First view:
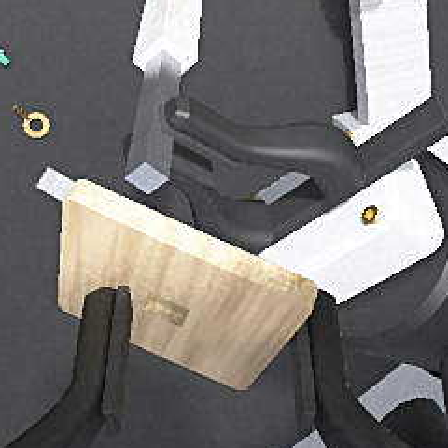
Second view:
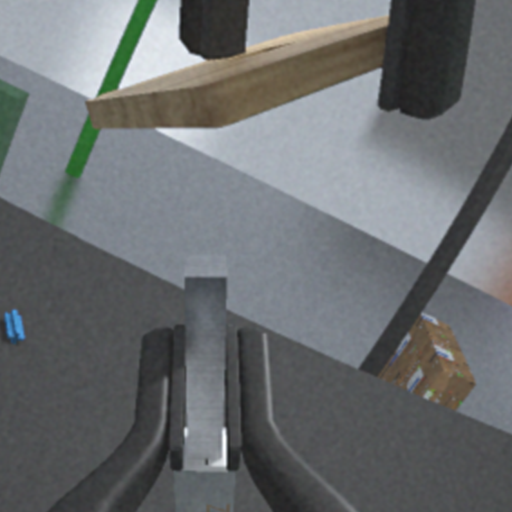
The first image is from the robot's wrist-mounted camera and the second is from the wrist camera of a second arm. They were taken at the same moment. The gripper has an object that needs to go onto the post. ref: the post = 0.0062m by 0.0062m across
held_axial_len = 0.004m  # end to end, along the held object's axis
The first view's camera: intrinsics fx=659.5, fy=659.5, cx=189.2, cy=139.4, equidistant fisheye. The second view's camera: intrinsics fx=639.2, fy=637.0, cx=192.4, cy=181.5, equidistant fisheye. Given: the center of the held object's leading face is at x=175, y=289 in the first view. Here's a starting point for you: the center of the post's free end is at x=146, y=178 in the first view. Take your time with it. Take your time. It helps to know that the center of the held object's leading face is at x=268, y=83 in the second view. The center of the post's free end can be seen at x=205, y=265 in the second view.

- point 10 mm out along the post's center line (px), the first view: x=141, y=216
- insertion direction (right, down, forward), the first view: [0.05, -0.65, 0.76]
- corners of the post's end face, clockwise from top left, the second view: x=185, y=255, x=225, y=255, x=227, y=276, x=184, y=276
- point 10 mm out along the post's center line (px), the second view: x=205, y=205
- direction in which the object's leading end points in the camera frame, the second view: [0.29, 0.93, 0.22]
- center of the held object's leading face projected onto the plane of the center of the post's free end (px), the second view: x=260, y=276
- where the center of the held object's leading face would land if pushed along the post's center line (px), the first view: x=186, y=166

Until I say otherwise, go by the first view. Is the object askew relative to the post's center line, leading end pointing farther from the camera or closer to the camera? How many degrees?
8° closer

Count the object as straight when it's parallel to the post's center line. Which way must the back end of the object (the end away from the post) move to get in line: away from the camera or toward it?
Toward it

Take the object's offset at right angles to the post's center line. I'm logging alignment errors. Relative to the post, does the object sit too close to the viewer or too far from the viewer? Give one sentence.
It sits too close to the viewer.

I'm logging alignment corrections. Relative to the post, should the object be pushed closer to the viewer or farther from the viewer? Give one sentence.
It should be pushed farther from the viewer.

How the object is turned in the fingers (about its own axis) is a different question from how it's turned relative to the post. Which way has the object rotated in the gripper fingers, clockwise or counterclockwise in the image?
Clockwise

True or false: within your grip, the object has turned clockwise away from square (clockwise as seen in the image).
True

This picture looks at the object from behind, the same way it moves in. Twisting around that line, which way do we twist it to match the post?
Clockwise.

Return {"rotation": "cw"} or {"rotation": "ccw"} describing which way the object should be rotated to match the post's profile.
{"rotation": "cw"}

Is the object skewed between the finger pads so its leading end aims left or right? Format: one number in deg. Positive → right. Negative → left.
20

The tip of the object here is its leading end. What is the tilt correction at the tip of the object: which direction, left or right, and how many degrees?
Left, 18°

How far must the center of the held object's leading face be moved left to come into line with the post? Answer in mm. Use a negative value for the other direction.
7.2

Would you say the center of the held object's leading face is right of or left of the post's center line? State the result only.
right

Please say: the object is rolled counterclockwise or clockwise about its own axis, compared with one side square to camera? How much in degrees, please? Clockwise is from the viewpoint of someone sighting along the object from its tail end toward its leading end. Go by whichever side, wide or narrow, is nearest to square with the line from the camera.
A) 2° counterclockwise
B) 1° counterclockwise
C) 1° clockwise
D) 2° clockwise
A
